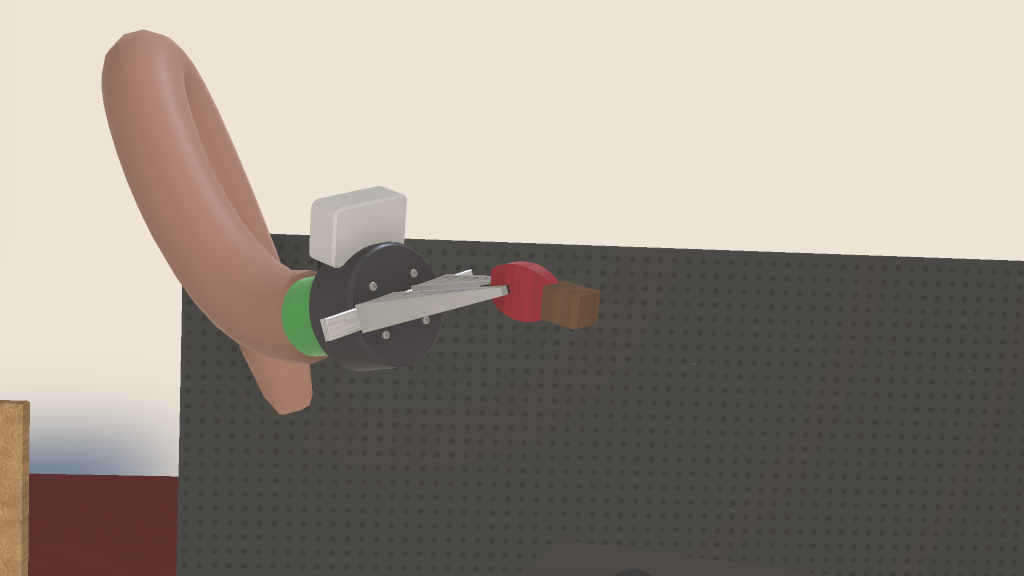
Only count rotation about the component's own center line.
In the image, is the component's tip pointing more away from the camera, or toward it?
toward
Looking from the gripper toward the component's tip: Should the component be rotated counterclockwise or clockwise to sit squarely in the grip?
clockwise
